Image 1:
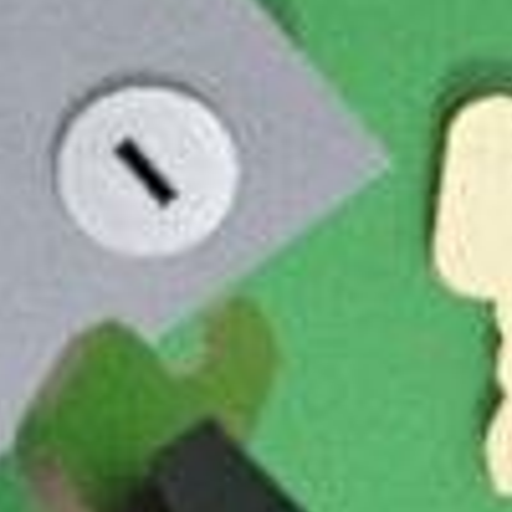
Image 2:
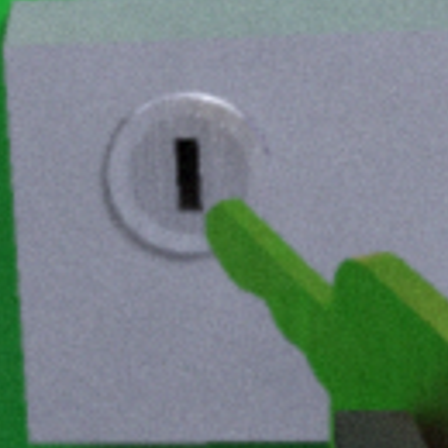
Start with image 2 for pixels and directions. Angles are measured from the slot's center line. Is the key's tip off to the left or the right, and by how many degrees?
The left, 20°
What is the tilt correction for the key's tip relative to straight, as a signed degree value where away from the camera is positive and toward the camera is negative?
+16°
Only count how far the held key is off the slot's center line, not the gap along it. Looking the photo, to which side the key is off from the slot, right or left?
Right
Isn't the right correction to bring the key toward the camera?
No
